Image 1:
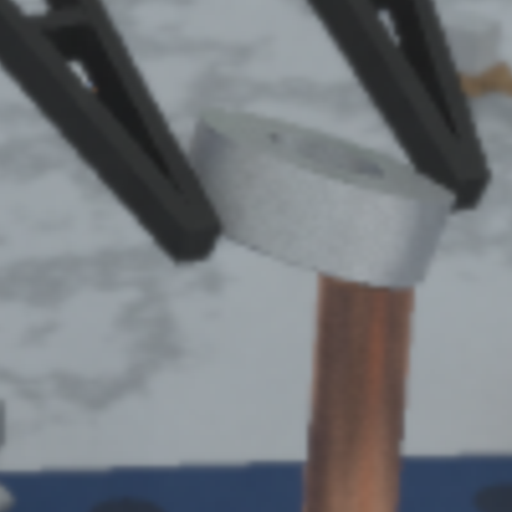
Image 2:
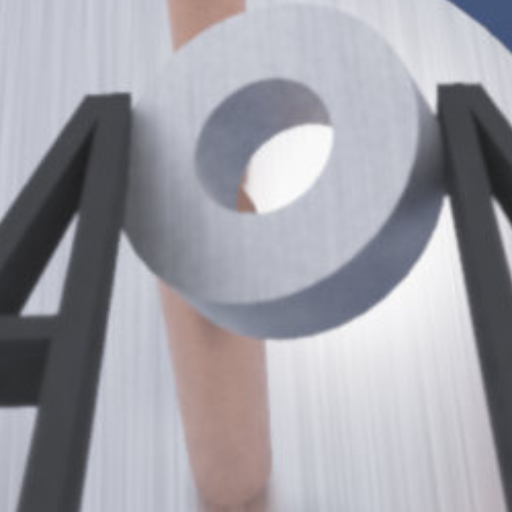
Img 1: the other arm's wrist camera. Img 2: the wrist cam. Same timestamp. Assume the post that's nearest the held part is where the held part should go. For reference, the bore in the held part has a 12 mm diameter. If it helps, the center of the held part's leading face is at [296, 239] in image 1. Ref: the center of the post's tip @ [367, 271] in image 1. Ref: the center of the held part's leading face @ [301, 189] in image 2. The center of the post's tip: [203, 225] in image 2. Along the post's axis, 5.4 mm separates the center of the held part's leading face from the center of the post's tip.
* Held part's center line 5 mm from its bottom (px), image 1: [312, 192]
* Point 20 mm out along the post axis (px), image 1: [380, 89]
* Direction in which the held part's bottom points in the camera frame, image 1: [-0.28, 0.92, 0.27]
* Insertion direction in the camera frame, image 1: [0.03, 0.90, 0.44]
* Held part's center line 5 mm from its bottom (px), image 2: [280, 164]
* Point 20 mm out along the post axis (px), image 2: [189, 102]
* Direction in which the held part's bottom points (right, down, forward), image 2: [0.31, 0.56, 0.76]
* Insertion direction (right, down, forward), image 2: [-0.03, 0.65, 0.76]
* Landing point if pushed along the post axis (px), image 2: [301, 219]
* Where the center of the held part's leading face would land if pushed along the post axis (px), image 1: [293, 287]
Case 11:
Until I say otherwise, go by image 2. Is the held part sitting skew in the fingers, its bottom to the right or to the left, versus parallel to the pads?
Right
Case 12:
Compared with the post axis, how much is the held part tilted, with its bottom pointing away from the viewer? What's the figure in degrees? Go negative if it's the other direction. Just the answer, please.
+2
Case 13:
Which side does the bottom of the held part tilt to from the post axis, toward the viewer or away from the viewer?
Away
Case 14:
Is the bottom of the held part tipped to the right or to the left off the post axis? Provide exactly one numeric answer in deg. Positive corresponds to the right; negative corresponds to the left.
+21
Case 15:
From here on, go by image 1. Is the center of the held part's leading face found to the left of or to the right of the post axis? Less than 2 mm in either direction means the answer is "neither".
Left
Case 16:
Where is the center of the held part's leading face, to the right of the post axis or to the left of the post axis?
Left
